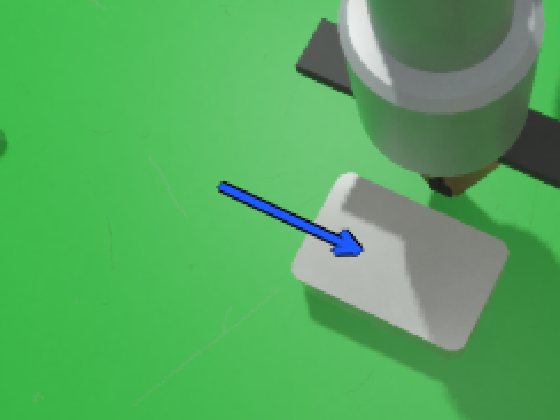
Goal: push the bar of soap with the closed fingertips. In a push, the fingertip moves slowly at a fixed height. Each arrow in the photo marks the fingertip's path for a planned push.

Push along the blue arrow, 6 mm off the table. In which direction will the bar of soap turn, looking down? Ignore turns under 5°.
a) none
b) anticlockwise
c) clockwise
a
